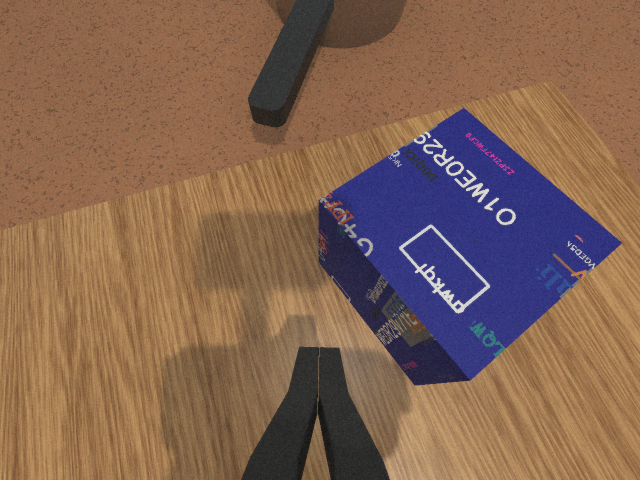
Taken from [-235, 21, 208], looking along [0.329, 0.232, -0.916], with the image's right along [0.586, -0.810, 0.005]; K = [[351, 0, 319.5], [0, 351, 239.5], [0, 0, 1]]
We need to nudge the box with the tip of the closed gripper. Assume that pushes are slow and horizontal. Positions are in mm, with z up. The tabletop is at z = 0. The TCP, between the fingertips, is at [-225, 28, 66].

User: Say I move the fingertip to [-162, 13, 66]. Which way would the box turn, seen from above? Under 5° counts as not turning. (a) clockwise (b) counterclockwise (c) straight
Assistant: c
